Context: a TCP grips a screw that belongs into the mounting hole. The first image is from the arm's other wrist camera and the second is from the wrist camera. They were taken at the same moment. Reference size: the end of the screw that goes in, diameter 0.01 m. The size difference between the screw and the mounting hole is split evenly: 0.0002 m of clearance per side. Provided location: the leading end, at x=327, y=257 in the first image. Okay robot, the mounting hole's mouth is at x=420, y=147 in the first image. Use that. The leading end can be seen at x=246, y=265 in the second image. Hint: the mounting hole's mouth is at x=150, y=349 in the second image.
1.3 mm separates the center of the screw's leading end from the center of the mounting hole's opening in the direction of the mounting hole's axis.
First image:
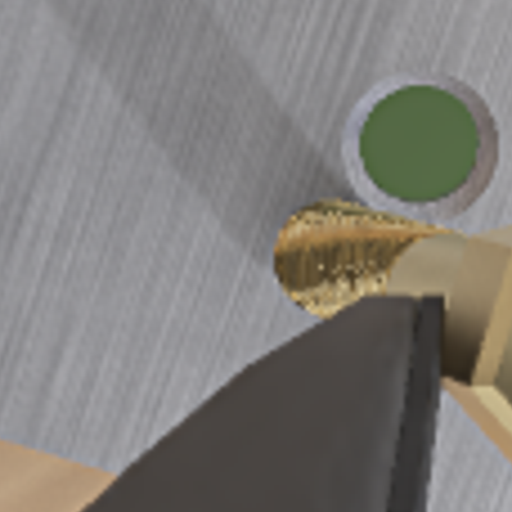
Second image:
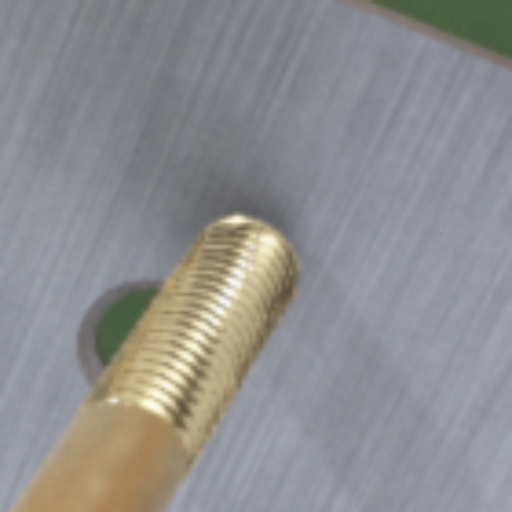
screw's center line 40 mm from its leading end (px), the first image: x=484, y=310
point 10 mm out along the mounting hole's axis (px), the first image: x=430, y=169
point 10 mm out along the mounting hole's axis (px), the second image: x=141, y=396
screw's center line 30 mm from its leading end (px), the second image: x=134, y=441
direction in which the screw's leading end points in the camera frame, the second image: [0.37, -0.53, 0.76]
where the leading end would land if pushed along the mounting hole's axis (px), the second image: x=247, y=259
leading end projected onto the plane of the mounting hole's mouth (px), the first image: x=326, y=253

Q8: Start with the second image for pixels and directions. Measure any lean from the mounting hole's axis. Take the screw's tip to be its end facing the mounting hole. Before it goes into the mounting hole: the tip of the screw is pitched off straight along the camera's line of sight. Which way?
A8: Toward the lens

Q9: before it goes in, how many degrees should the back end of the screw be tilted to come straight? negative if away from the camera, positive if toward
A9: +8°

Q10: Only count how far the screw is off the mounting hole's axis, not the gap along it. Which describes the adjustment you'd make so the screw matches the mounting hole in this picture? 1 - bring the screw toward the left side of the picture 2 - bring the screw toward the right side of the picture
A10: 1

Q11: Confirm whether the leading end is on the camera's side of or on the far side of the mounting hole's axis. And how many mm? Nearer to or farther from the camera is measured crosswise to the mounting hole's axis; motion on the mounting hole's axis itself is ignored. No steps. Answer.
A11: camera's side, 10 mm

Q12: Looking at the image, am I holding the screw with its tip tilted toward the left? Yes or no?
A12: No

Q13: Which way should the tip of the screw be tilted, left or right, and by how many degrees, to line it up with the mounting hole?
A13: Left, 13 degrees
